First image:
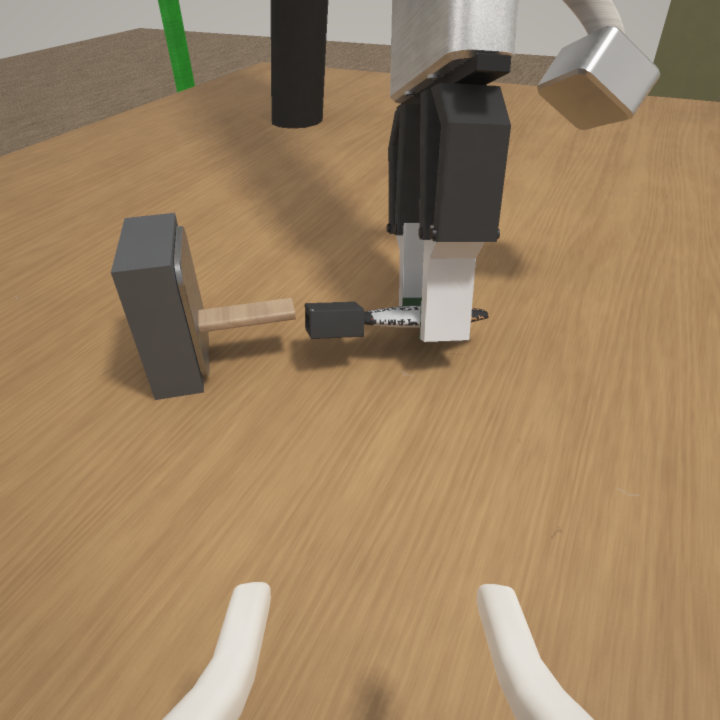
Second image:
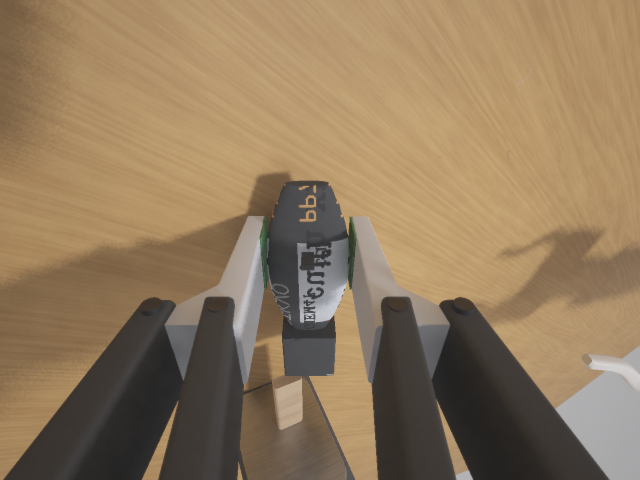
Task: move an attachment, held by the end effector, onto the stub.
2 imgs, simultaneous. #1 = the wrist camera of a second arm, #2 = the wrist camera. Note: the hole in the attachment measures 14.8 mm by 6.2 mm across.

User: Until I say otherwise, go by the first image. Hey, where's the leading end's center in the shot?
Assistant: (307, 320)
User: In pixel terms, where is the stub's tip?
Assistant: (293, 308)
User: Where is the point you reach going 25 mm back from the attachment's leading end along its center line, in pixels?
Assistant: (360, 318)
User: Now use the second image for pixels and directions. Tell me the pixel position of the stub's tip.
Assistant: (287, 379)
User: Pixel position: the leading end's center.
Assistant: (309, 363)
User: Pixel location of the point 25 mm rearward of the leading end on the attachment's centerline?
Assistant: (308, 325)
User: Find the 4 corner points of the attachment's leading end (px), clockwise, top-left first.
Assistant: (286, 351), (332, 351), (334, 376), (284, 376)
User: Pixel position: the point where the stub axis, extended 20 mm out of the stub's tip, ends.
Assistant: (285, 354)
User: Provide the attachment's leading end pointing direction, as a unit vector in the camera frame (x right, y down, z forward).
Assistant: [0.01, 0.83, 0.55]
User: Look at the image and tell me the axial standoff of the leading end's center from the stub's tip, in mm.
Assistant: 5.1
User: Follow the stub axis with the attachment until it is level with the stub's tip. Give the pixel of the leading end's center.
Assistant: (309, 369)
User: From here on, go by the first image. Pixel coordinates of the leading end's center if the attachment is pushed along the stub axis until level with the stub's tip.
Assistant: (296, 322)
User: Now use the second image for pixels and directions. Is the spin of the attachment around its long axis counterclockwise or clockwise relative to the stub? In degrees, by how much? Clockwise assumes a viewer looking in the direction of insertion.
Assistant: 23° clockwise
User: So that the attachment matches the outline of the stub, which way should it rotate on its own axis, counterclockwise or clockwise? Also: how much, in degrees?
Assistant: 23° counterclockwise
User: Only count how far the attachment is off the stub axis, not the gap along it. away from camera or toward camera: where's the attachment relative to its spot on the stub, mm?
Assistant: away from camera, 4.3 mm
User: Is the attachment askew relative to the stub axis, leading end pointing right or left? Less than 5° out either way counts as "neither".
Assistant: neither
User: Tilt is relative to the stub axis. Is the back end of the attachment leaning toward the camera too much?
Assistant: No
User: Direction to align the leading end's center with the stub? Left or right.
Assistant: Left
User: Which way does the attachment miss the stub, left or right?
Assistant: right
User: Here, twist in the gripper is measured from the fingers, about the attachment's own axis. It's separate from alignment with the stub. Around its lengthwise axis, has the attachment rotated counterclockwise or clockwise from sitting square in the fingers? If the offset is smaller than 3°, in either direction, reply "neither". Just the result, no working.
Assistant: neither
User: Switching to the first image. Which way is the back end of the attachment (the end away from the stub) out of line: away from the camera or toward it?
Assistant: Away from the camera
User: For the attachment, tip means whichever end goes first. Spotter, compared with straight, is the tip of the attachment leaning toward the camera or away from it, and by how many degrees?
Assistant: Toward the camera, 2°
